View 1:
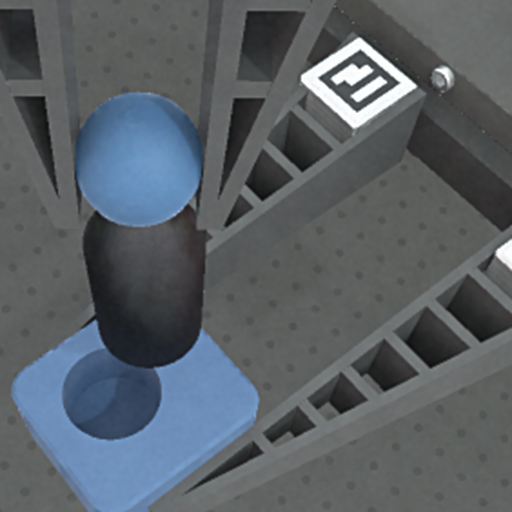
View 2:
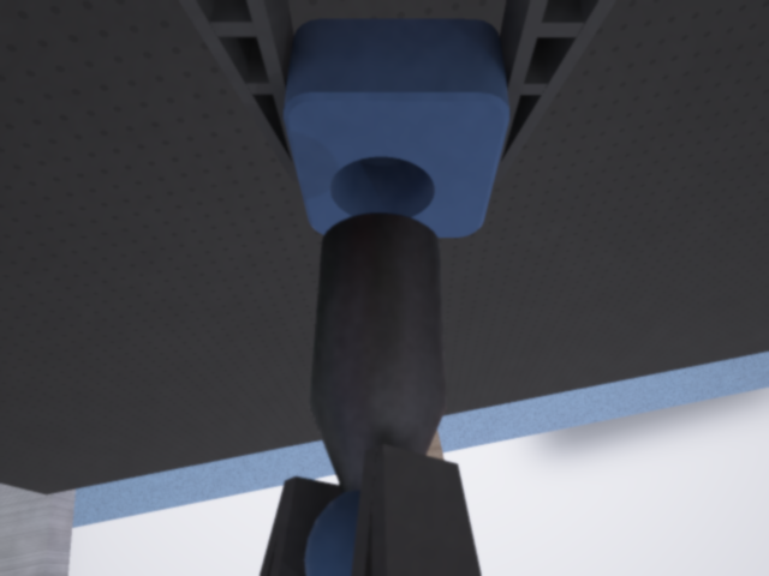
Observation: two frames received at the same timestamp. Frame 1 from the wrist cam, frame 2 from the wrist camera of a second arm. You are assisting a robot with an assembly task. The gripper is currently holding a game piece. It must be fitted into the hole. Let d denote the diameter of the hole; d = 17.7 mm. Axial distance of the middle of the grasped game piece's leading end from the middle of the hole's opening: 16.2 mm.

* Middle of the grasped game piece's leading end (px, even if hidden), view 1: x=149, y=322
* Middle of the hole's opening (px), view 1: x=111, y=392
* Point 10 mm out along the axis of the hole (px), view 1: x=107, y=369
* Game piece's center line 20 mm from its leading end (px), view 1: x=145, y=254
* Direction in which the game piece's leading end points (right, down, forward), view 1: [0.05, 0.38, 0.92]
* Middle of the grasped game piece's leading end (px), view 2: x=381, y=245
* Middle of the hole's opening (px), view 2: x=382, y=192
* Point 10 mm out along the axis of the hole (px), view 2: x=381, y=242
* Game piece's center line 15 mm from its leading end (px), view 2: x=379, y=344
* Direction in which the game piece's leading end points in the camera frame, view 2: [0.01, -0.89, 0.45]
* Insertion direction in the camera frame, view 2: [0.01, -0.89, 0.45]
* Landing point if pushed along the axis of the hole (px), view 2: x=382, y=156
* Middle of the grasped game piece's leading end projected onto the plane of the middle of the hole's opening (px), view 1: x=152, y=365

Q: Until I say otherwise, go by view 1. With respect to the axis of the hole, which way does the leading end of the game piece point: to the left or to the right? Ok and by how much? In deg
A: 0°

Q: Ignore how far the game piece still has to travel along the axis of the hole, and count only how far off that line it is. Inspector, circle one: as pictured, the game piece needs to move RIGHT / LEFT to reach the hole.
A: Left

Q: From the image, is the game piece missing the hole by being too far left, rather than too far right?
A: No

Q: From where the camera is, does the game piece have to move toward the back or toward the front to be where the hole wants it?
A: front

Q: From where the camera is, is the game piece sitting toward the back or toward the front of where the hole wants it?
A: back

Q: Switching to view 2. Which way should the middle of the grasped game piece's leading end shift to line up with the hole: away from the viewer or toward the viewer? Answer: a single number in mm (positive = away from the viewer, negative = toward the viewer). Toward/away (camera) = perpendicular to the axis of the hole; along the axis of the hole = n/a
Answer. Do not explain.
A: 8.9
